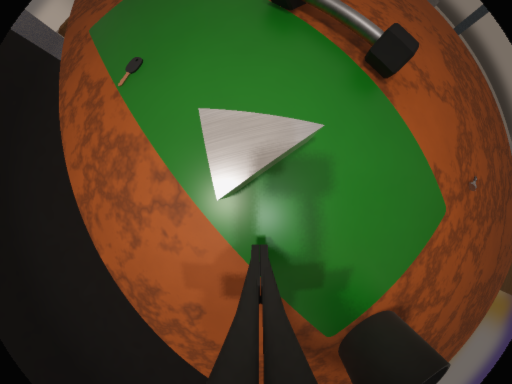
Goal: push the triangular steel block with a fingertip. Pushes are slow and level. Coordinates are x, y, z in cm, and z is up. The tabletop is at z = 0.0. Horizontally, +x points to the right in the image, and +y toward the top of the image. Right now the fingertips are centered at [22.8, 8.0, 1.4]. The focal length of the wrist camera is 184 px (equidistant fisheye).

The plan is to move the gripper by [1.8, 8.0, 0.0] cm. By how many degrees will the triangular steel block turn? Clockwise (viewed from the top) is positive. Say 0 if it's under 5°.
-26

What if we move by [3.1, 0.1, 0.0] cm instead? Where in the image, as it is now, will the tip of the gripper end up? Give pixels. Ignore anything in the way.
[301, 252]

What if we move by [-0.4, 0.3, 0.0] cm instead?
[254, 250]

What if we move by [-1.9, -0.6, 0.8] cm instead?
[233, 265]

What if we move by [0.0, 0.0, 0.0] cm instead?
[259, 255]
